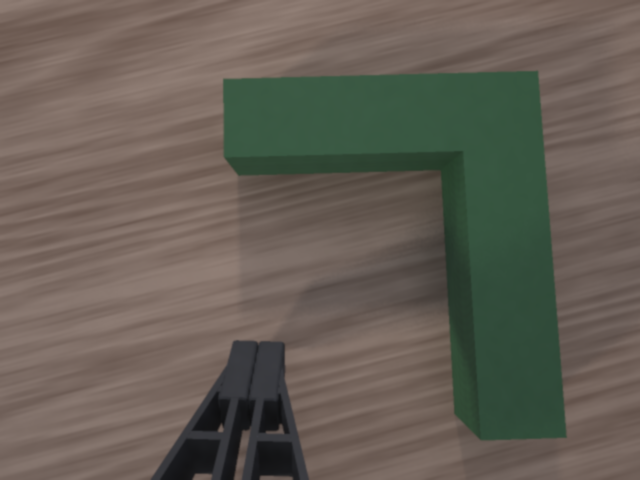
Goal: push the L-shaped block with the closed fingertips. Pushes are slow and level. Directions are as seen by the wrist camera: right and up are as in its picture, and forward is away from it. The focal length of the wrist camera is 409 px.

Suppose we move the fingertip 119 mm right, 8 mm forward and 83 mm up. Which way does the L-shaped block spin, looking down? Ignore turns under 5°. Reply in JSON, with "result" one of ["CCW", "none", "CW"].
{"result": "CCW"}

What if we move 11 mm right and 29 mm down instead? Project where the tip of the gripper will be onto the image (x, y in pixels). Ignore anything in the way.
(290, 437)
